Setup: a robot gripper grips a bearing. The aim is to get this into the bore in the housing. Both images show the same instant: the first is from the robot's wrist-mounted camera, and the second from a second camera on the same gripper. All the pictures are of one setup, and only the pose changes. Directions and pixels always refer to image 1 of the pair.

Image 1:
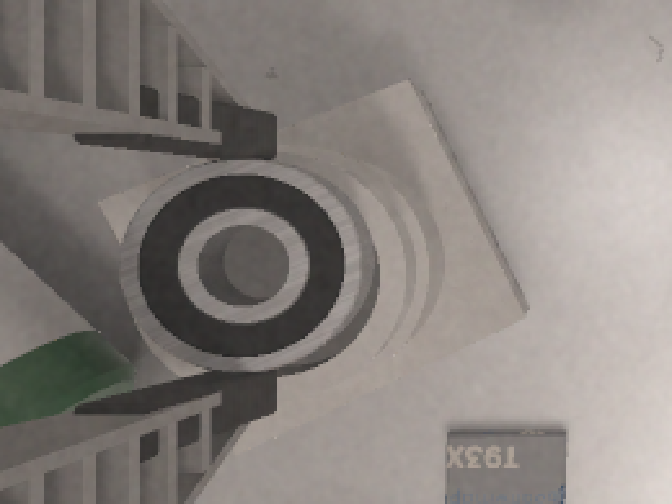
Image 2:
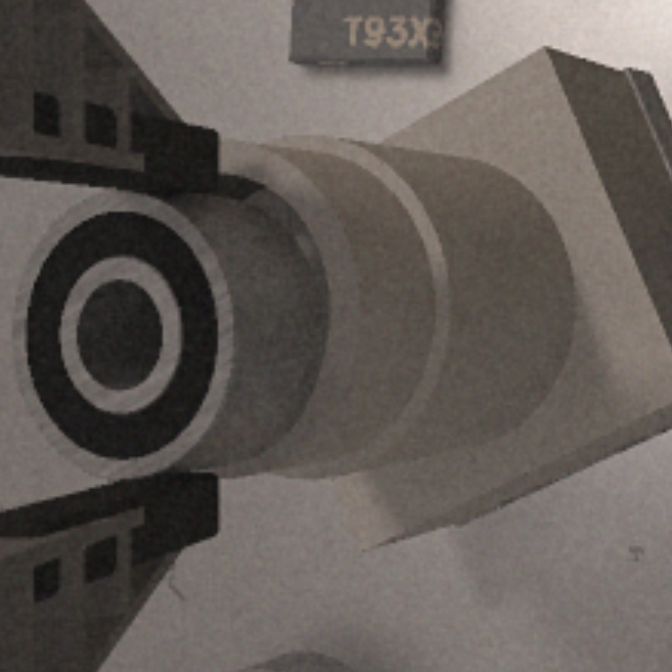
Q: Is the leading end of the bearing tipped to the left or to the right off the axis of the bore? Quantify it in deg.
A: Left, 1°
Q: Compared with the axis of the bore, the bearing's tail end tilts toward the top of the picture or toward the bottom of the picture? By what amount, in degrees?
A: Down, 1°
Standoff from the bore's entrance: 1 mm

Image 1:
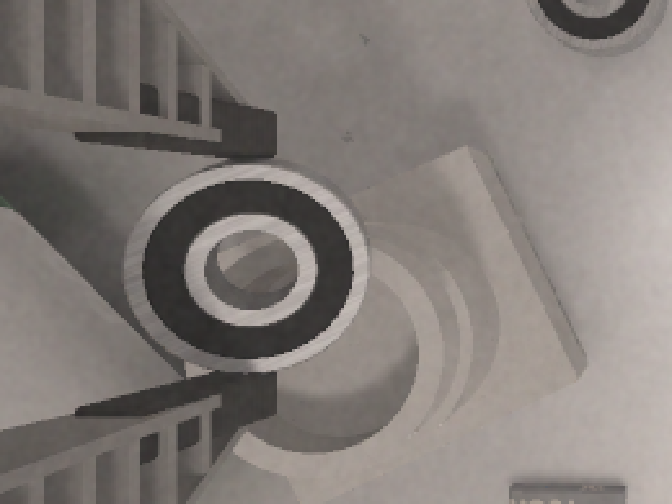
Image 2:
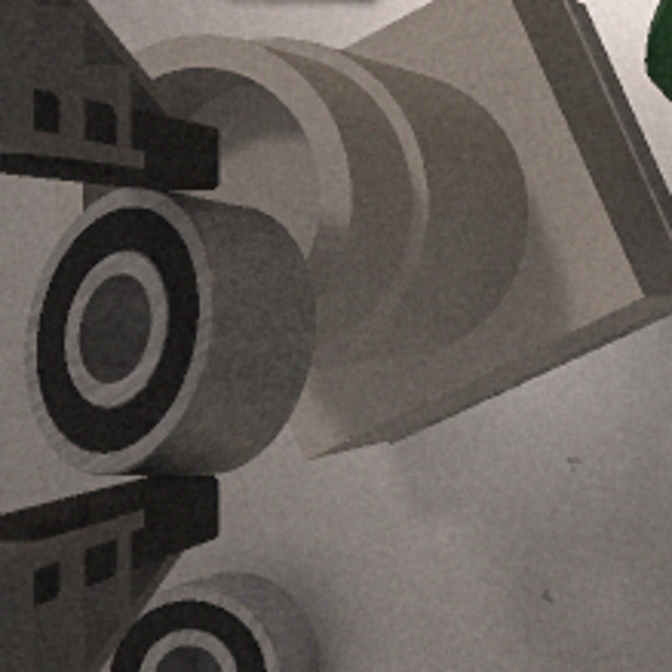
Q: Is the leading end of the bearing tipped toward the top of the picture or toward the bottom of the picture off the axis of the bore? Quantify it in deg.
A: Up, 11°
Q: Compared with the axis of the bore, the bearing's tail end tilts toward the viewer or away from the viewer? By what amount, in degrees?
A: Toward, 14°
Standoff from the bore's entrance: 5 mm

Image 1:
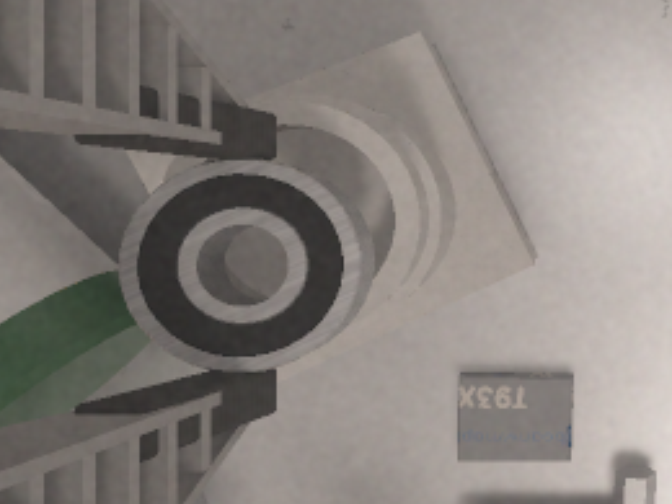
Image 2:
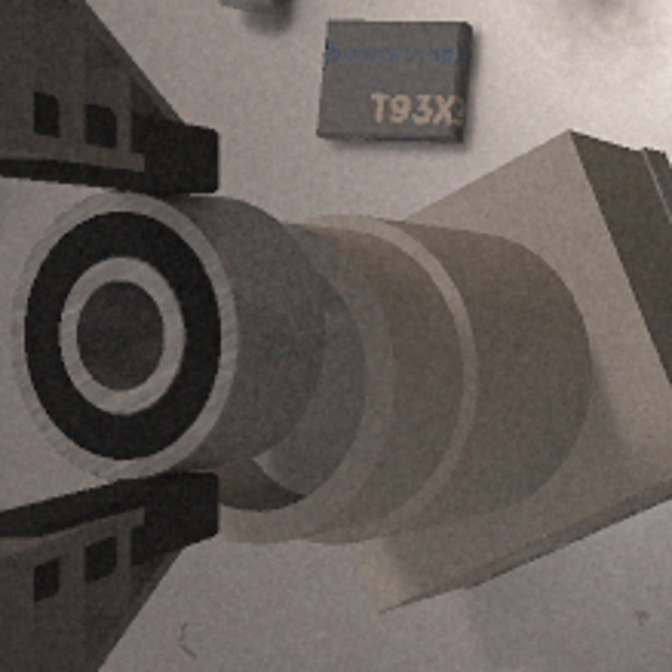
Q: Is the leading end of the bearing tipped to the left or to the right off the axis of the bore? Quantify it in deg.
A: 0°
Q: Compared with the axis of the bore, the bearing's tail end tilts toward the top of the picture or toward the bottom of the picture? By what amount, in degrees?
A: Up, 3°
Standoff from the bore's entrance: 8 mm

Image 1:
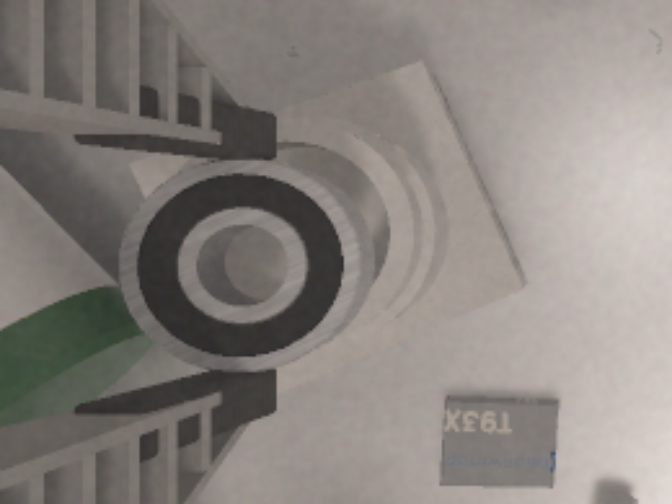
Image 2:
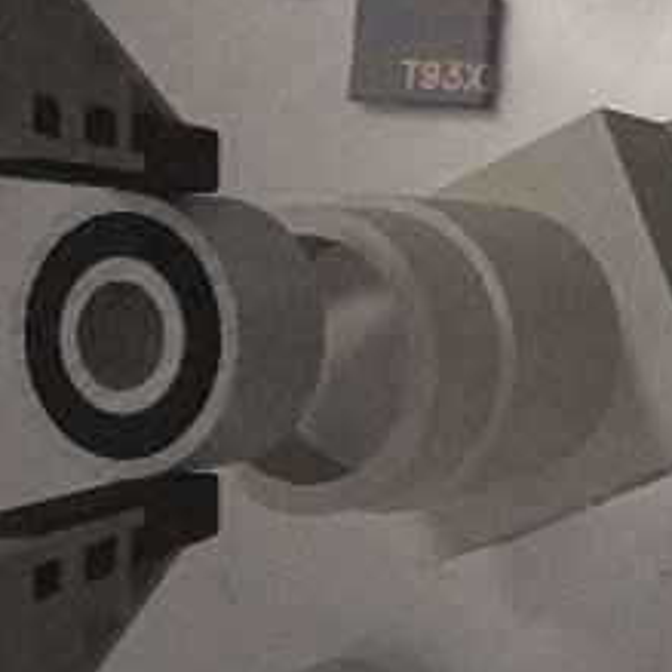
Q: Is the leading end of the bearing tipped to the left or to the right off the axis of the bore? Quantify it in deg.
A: 0°
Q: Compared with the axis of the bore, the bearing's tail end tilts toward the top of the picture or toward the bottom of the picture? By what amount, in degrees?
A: 0°
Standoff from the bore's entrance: 13 mm

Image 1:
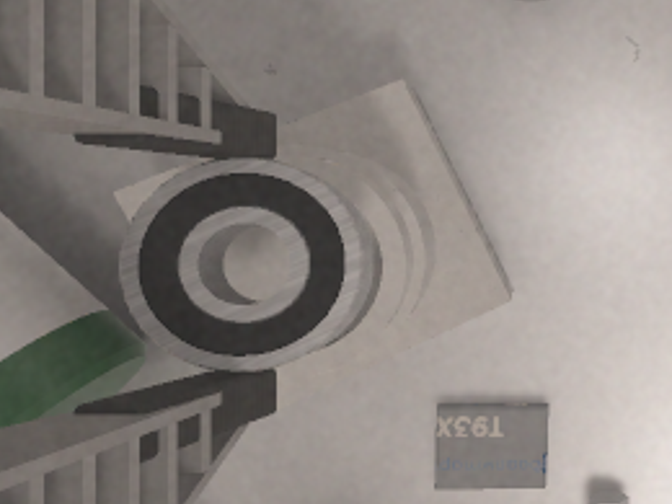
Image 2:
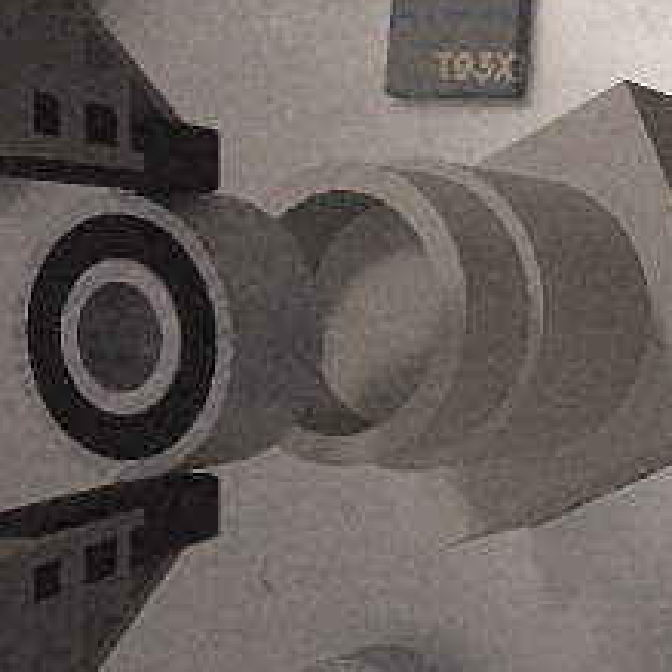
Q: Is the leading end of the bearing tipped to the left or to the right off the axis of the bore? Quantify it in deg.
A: 0°
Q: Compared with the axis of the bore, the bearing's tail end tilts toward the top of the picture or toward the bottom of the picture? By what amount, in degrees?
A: Up, 4°
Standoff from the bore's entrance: 17 mm
